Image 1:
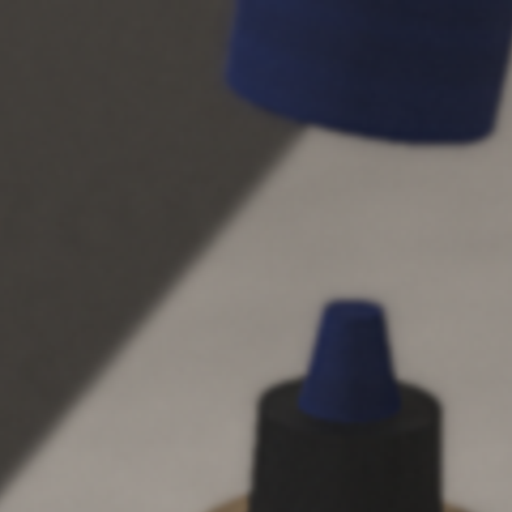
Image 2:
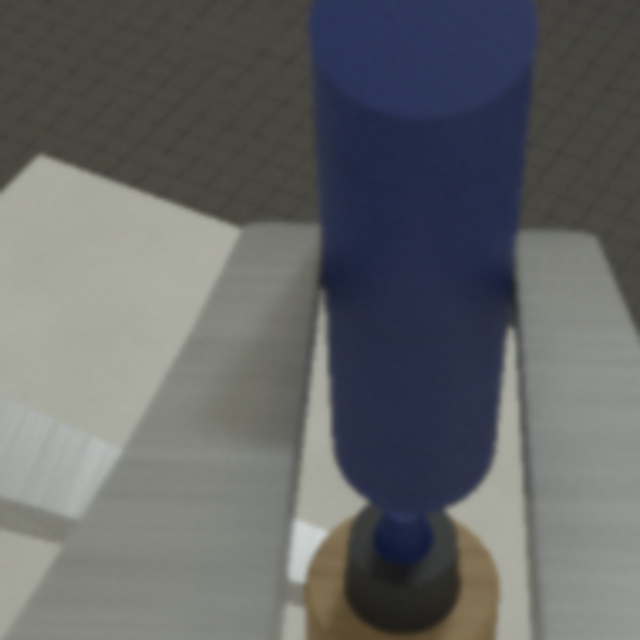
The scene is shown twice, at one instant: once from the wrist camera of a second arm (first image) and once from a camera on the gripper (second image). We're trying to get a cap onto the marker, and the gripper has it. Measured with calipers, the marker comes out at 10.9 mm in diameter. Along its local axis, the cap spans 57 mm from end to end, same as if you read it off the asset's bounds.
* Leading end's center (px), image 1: (358,108)
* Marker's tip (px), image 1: (354,307)
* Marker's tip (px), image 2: (404,506)
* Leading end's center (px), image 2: (414,440)
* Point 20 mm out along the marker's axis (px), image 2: (408,366)
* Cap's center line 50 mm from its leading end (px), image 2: (421,88)
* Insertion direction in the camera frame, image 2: [0.00, 0.63, 0.78]
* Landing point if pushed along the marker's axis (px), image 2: (412,506)
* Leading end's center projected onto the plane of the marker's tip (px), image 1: (351,303)

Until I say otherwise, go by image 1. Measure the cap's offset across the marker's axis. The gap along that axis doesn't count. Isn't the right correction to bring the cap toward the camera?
Yes

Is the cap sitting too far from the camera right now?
Yes

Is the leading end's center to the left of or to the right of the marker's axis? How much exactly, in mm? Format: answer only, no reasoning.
0 mm

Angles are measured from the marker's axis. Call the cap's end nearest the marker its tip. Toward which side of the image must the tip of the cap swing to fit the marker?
Right

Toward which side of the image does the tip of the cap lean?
Left

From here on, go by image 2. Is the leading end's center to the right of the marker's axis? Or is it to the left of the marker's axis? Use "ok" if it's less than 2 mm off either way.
ok

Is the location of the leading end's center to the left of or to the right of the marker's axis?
Right
